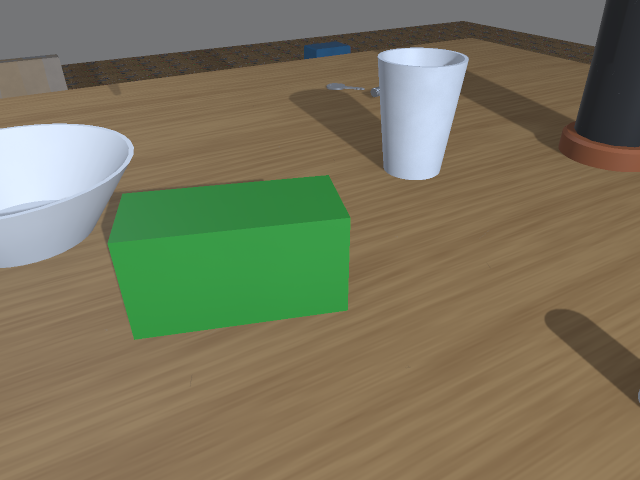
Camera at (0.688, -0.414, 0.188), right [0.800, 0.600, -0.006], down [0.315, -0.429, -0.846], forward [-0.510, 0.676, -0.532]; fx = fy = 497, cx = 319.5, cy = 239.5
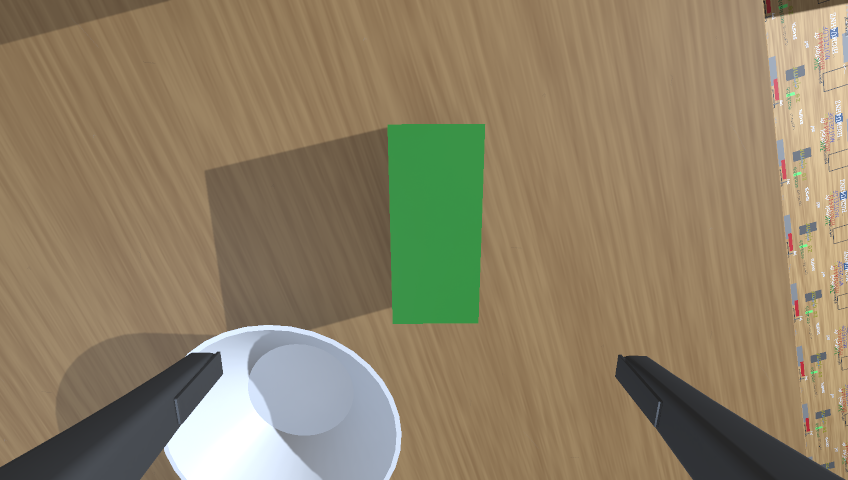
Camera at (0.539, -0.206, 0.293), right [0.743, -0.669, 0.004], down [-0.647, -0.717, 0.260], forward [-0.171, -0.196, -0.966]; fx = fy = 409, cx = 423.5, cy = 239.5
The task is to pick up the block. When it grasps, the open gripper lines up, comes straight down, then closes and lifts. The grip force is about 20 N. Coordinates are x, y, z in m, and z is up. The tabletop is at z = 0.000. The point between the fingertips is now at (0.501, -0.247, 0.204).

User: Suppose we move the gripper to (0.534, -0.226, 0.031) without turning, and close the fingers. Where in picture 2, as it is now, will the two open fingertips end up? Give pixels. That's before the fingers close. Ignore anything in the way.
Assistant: (360, 159) and (513, 160)

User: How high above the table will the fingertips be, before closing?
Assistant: 0.031 m

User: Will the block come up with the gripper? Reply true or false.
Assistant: true
